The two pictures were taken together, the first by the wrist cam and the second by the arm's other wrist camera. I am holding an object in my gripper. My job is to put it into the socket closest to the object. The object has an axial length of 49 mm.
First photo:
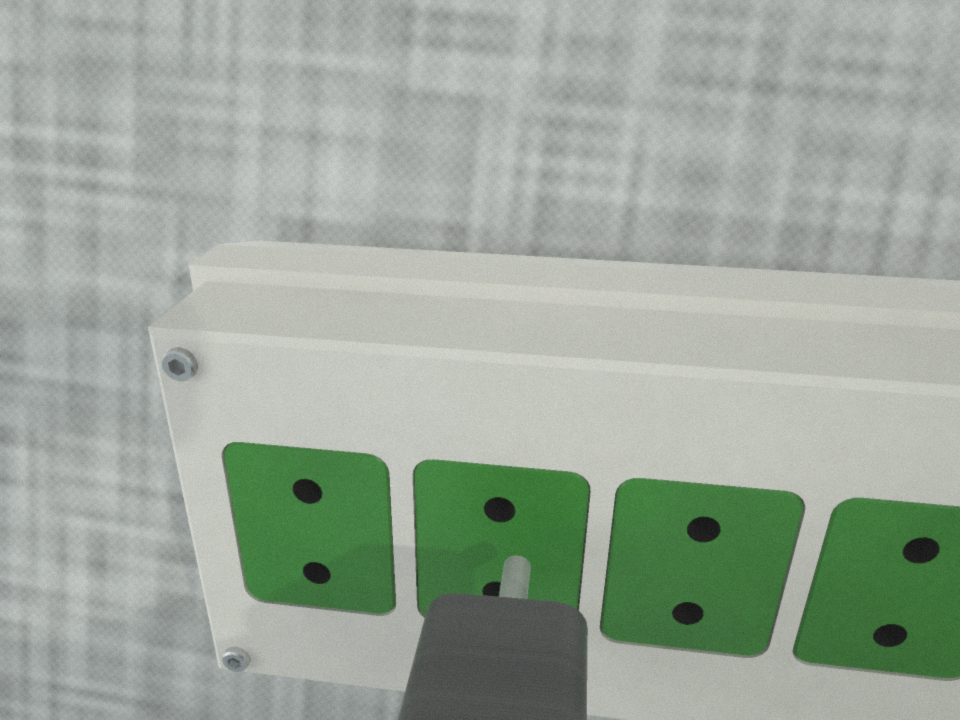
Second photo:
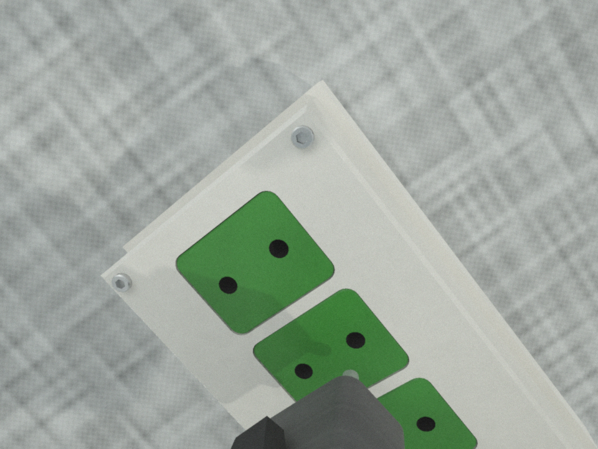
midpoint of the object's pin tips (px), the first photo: (517, 606)
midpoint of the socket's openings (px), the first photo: (498, 552)
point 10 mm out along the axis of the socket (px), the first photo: (491, 593)
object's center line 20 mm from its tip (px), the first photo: (505, 708)
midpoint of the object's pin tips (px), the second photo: (323, 391)
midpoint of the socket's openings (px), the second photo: (329, 356)
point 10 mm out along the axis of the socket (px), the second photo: (325, 378)
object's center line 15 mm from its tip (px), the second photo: (317, 432)
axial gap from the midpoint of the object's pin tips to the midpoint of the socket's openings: 8.0 mm
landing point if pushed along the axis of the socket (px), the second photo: (326, 373)
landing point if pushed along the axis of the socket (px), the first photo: (521, 573)
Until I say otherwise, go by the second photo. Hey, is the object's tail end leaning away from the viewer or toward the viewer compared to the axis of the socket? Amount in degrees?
0.0 degrees
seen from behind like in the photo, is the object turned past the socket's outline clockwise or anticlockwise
anticlockwise
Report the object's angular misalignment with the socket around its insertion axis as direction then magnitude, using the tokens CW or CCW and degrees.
CCW 2.1
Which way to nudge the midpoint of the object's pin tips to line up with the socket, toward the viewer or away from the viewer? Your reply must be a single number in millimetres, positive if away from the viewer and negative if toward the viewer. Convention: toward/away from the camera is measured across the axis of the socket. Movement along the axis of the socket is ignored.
-6.1
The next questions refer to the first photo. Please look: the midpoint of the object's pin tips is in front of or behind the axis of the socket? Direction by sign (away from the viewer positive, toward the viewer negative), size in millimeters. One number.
3.9
